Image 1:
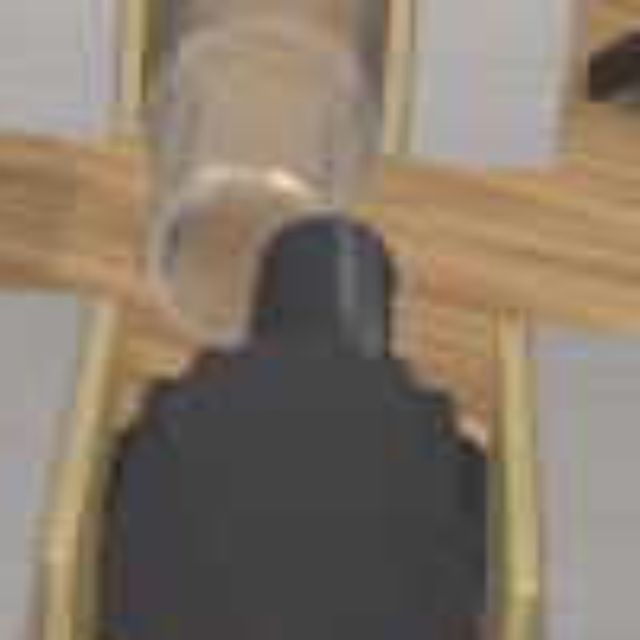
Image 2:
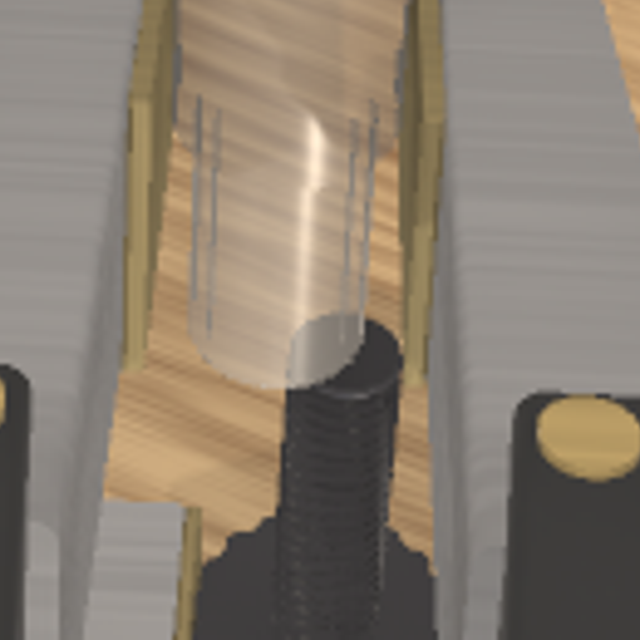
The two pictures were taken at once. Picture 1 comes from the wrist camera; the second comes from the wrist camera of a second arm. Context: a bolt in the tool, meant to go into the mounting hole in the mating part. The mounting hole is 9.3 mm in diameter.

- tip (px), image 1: (327, 273)
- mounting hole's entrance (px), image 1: (242, 263)
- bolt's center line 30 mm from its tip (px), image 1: (290, 566)
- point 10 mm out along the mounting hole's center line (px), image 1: (229, 352)
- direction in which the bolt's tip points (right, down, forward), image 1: [0.04, -0.32, 0.95]
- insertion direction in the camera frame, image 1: [0.02, -0.33, 0.94]
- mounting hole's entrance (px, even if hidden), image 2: (276, 328)
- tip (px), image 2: (346, 350)
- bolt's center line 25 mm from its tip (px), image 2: (322, 620)
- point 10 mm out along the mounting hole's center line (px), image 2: (270, 439)
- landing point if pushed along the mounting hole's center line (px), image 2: (347, 336)
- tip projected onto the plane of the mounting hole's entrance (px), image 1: (327, 262)
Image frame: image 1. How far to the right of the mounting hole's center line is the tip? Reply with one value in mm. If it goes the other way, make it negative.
4.8
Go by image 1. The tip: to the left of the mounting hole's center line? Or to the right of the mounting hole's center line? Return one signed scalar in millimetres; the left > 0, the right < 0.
-4.8
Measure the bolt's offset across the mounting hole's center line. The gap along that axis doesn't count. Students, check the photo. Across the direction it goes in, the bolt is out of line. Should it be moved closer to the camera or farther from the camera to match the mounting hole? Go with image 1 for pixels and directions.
Farther
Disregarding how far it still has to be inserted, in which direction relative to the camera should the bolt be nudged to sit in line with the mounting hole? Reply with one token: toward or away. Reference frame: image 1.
away
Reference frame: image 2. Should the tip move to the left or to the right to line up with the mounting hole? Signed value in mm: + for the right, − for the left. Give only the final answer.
-4.9
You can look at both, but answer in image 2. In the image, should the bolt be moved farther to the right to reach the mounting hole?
No
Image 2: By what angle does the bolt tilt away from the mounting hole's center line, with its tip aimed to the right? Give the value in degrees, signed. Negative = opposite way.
1
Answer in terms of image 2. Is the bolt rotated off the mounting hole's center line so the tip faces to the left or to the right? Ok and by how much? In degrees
right, 1°
